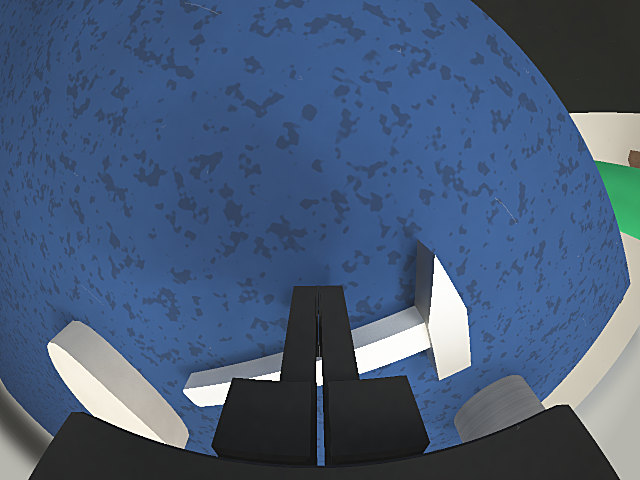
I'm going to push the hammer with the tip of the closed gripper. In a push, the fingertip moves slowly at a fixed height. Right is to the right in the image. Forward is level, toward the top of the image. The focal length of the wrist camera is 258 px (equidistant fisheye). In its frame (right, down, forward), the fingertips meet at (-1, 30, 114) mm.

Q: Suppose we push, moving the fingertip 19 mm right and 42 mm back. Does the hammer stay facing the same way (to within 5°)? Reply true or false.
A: false

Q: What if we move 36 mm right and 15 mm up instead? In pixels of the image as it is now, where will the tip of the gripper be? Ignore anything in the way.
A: (405, 321)
